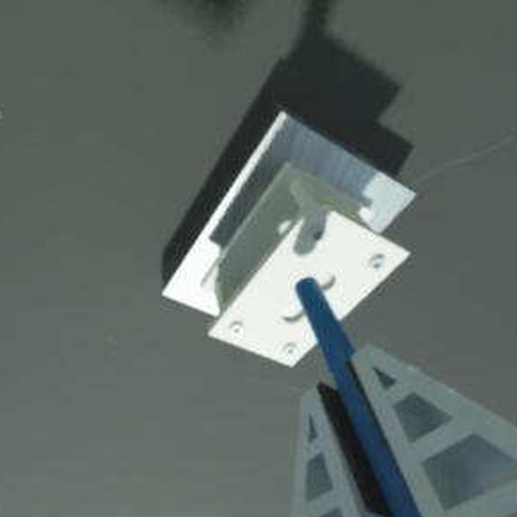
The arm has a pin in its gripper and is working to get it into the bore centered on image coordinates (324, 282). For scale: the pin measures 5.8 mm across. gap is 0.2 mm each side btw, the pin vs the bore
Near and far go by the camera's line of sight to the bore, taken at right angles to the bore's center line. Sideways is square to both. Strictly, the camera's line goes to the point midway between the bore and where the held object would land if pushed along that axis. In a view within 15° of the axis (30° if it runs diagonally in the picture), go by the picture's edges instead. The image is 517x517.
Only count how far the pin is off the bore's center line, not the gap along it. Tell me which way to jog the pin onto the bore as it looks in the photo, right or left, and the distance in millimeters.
Right, 4 millimeters
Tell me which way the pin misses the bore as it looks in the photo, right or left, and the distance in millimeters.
Left, 4 millimeters
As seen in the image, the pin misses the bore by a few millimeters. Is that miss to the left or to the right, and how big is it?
To the left, 4 mm
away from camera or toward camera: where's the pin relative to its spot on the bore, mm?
toward camera, 8 mm
